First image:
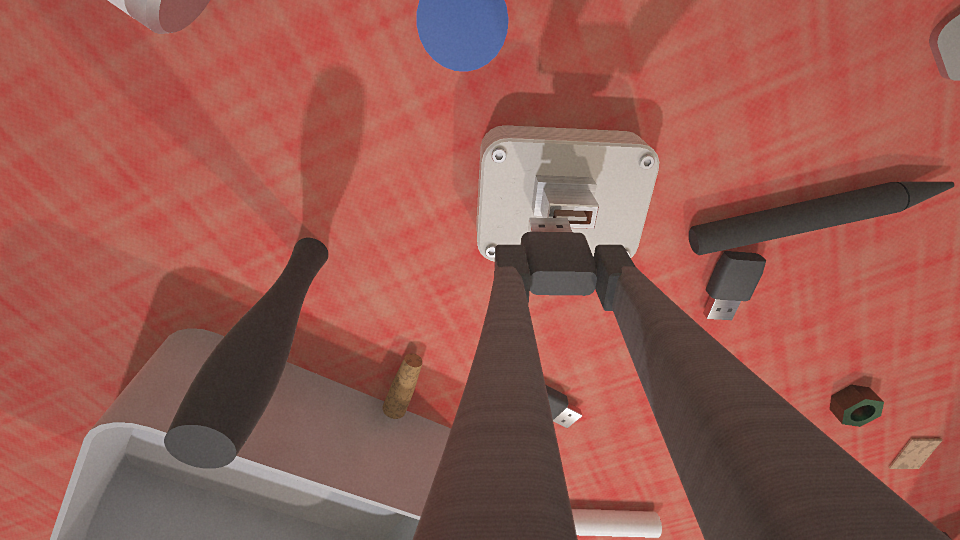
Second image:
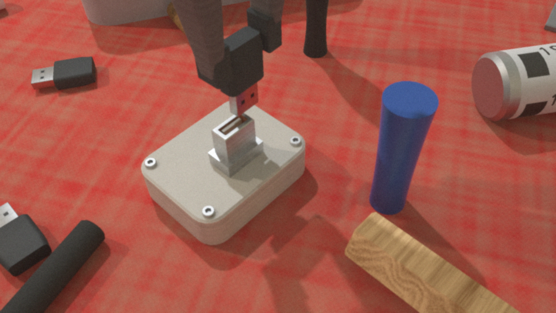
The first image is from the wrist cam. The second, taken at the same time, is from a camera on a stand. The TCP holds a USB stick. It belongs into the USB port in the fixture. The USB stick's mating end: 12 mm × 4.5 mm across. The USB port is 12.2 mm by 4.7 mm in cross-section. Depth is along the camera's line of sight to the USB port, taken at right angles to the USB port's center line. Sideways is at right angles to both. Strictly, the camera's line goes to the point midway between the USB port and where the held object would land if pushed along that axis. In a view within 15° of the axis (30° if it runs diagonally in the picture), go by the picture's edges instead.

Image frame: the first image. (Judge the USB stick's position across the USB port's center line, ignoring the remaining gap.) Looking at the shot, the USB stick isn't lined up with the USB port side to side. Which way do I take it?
Right

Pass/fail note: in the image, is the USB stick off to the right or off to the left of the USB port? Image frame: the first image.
Off to the left

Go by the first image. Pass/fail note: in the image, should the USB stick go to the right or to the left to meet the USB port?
To the right

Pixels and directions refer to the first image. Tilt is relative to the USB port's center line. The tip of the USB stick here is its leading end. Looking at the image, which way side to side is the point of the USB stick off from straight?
Right
